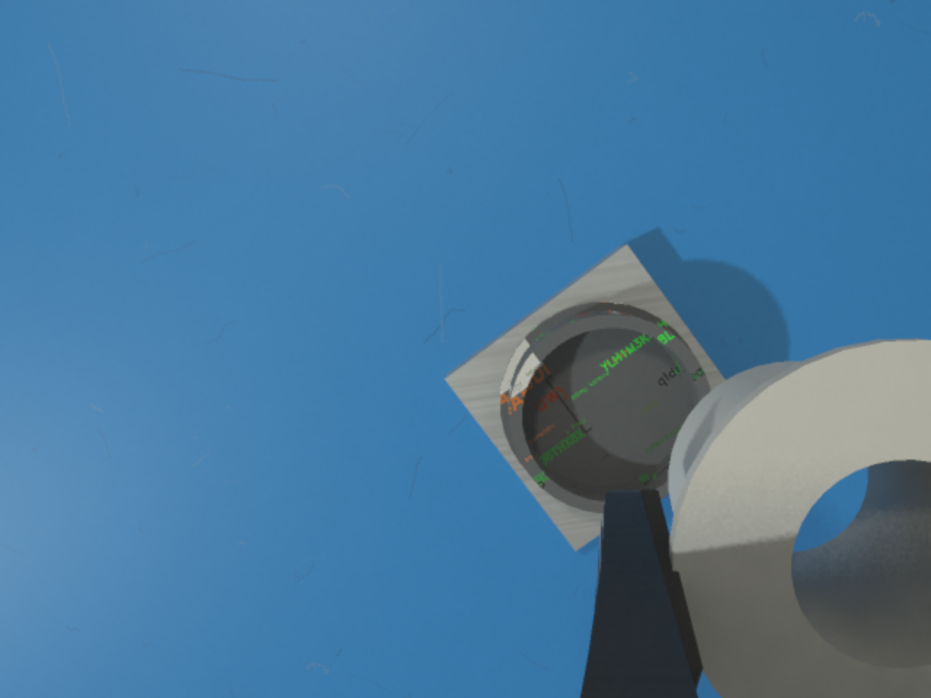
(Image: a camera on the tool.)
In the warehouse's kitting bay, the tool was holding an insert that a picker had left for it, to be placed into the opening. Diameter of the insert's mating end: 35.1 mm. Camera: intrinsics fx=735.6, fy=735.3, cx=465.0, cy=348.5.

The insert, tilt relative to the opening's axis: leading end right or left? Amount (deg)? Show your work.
Leading end at [788, 478]
30 mm back along its center line: [891, 557]
If it were straight, that would be at [898, 561]
The difference has a component of 6.9 px left
At about 9.53 px/mm, that's 6.9 / 9.53 = 0.7 mm
Its rear end leans asin(0.7 / 30) = 1° that way, so its leading end points right
=> 1° right

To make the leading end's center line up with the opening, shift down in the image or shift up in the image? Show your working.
Leading end at [788, 478], opening at [610, 416]
Gap along the axis ≈ 56.2 mm
Pushed straight in, it lands at [689, 404]
Its miss has a component of 12.6 px up in the image
Scale that way ≈ 4.38 px/mm
Offset = 12.6 / 4.38 = 2.9 mm
=> down

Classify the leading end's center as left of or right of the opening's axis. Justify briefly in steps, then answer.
Leading end at [788, 478], opening at [610, 416]
Gap along the axis ≈ 56.2 mm
Pushed straight in, it lands at [689, 404]
Its miss has a component of 78.7 px right
Scale that way ≈ 4.5 px/mm
Offset = 78.7 / 4.5 = 17.5 mm
=> right

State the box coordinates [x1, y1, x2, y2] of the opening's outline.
[522, 328, 700, 501]

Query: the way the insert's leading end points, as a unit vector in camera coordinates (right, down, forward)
[0.07, -0.11, 0.99]
